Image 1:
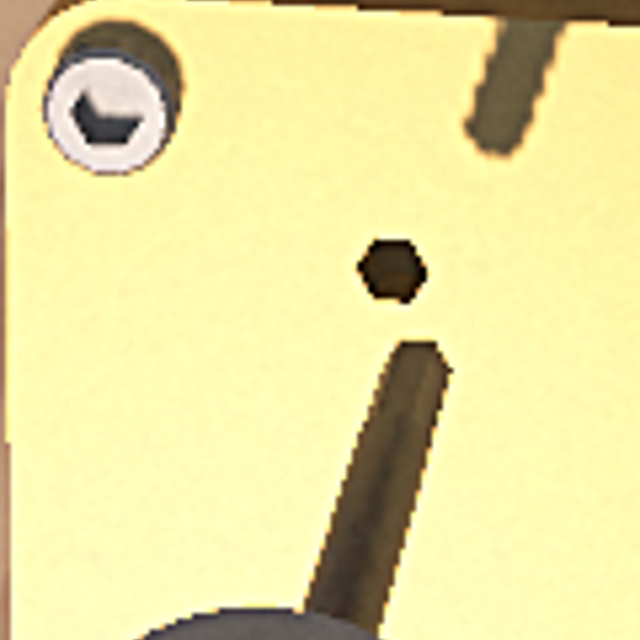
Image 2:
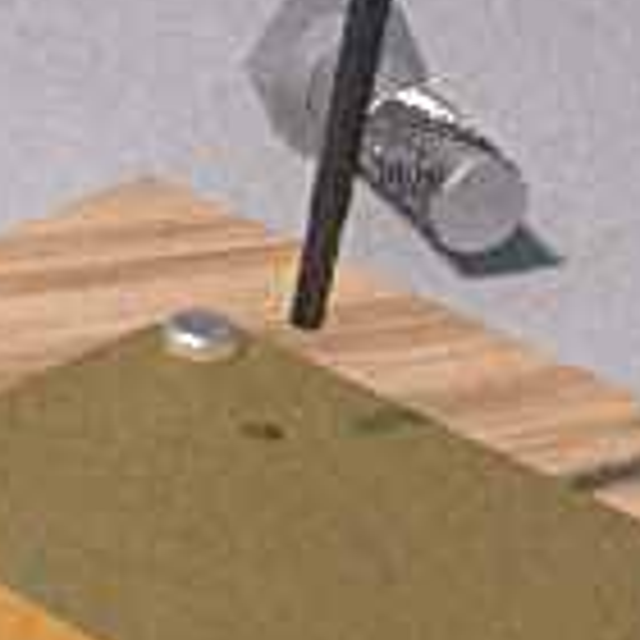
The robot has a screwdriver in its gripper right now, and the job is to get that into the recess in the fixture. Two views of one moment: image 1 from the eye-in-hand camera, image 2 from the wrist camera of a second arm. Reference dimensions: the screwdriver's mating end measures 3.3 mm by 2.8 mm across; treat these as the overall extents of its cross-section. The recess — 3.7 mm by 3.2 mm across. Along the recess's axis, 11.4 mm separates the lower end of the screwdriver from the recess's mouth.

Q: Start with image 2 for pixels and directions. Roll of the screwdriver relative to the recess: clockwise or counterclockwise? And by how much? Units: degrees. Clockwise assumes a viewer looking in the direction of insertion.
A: Counterclockwise, 2°

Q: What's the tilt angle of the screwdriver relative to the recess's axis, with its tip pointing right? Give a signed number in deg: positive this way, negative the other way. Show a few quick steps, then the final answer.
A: Tip at [306, 324]
20 mm back along its center line: [350, 99]
If it were straight, that would be at [335, 100]
The difference has a component of 14.8 px right
At about 12.76 px/mm, that's 14.8 / 12.76 = 1.2 mm
Its tail end leans asin(1.2 / 20) = 3° that way, so its tip points left
Answer: -3

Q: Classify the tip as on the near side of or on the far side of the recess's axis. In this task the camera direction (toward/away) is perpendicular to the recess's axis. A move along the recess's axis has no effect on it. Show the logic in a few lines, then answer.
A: Image 2: tip at [306, 324], recess at [263, 431]
Image 1: tip at [417, 367], recess at [392, 271]
Let g be the gap along the axis, d the offset away from image 2's camera, and s the offset to the right in image 2
s ≈ 2.3 mm
In image 2 it looks 9.2 mm out along the axis: 0.87 g + 0.5 d = 9.2
In image 1 it looks 2.6 mm across the axis (right is positive): -0.8 d + 0.59 s = 2.6
Solving: g = 11.5 mm, d = -1.6 mm
Answer: Near side

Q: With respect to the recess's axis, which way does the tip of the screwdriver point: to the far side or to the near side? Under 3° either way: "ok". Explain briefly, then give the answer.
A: If it were straight, the screwdriver would be seen about 63° from end-on
It's seen about 65° from end-on
Its tail end leans 65 - 63 = 2° to the far side, so its tip points to the near side
Answer: ok
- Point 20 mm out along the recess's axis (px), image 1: [329, 444]
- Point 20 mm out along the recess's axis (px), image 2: [290, 219]
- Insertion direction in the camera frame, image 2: [-0.07, 0.87, 0.48]
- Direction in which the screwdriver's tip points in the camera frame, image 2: [-0.13, 0.88, 0.45]
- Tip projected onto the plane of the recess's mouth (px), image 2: [290, 444]
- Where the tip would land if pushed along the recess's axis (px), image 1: [448, 272]

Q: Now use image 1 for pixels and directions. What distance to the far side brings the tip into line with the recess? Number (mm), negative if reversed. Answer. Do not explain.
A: 1.0
